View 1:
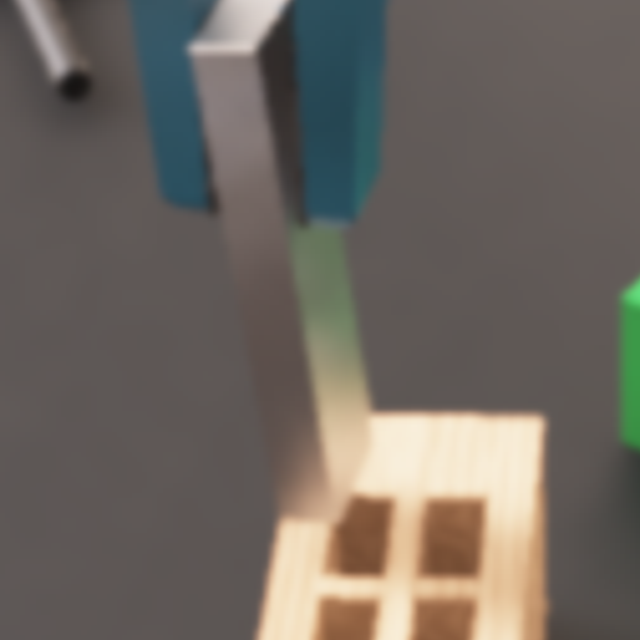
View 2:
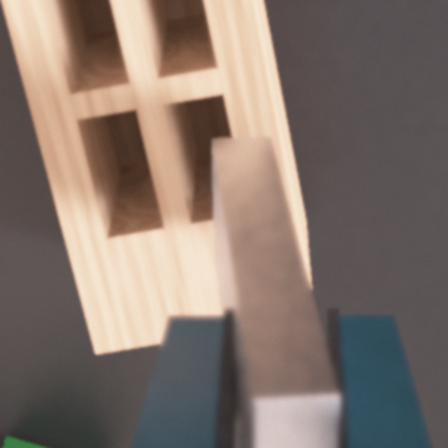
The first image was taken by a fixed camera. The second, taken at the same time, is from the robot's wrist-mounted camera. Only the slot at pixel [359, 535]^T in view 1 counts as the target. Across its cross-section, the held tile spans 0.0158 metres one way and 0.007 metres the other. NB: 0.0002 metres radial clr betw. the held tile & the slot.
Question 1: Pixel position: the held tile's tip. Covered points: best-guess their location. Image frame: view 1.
[327, 483]
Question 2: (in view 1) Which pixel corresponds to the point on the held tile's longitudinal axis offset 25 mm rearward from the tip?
[294, 291]
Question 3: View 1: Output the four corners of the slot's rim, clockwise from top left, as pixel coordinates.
[333, 493], [397, 494], [385, 578], [320, 577]
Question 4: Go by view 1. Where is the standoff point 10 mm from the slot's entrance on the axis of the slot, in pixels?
[354, 461]
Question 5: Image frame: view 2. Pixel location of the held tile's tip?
[242, 198]
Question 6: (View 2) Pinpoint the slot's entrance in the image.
[206, 160]
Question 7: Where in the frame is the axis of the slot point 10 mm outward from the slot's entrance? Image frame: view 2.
[204, 194]
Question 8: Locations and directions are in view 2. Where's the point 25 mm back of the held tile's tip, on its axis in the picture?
[260, 295]
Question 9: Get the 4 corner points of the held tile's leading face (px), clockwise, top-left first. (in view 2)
[212, 138], [270, 135], [271, 256], [214, 258]
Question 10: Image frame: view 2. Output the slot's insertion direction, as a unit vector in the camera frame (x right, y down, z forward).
[-0.02, -0.37, 0.93]
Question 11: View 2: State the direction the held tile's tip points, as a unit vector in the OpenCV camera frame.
[-0.10, -0.36, 0.93]
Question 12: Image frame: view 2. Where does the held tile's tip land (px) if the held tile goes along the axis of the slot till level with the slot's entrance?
[242, 183]
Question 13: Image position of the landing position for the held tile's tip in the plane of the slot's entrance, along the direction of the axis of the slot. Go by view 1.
[330, 514]
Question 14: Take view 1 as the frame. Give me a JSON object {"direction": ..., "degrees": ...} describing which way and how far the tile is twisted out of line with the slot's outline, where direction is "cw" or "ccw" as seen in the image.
{"direction": "cw", "degrees": 10}
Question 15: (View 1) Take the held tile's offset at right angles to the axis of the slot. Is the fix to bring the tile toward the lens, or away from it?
Toward the lens, 4.3 mm.
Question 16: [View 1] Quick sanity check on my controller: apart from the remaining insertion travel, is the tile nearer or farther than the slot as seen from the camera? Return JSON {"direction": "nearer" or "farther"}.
{"direction": "farther"}
